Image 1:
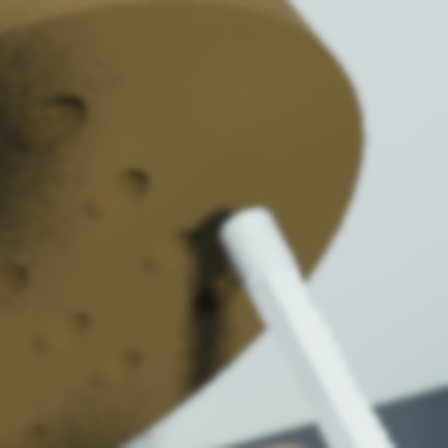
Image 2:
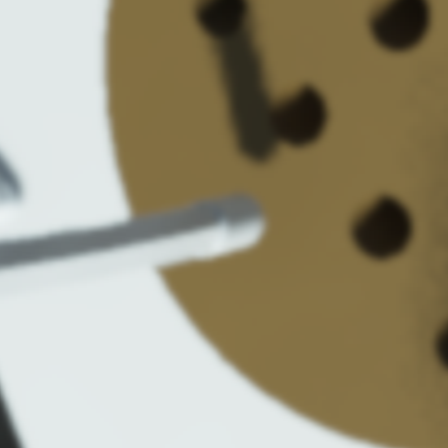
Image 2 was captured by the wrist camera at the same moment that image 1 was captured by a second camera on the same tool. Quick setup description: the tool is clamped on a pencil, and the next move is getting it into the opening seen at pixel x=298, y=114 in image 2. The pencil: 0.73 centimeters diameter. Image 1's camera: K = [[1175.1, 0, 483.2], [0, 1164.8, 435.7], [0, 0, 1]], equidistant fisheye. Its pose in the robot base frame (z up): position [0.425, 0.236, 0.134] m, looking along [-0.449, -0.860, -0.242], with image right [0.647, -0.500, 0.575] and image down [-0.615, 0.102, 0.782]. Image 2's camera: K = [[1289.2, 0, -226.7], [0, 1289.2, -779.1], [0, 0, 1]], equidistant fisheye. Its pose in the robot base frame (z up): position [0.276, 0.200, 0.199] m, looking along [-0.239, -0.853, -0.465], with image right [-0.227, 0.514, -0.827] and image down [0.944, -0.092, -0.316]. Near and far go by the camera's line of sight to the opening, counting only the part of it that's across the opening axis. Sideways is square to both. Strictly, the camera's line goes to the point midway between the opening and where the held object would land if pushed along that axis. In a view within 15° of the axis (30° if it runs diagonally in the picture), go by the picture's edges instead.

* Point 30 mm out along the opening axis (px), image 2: x=151, y=155

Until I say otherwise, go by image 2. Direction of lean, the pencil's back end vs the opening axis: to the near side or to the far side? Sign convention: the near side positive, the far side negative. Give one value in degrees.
+6

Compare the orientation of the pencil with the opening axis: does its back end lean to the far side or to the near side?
Near side
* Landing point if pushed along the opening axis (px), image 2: x=276, y=206
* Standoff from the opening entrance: 7.5 mm
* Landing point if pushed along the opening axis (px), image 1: x=215, y=183
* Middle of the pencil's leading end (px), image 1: x=241, y=221
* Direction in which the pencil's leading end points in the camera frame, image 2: [0.78, 0.42, 0.47]

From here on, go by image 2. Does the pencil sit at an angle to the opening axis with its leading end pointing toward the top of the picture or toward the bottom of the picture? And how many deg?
Down, 4°

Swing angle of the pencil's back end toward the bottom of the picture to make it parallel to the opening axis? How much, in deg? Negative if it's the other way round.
+4
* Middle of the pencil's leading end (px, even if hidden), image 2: x=243, y=218
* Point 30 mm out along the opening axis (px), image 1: x=277, y=410
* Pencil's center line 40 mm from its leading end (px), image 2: x=40, y=260
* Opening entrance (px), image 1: x=171, y=251
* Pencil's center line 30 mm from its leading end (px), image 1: x=339, y=406

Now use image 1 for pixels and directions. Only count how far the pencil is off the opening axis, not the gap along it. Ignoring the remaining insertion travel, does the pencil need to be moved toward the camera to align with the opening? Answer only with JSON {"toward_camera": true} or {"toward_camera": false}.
{"toward_camera": false}

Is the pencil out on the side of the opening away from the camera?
No

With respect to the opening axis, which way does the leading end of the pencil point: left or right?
Right

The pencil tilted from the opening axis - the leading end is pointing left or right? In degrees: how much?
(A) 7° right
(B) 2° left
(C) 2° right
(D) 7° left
A
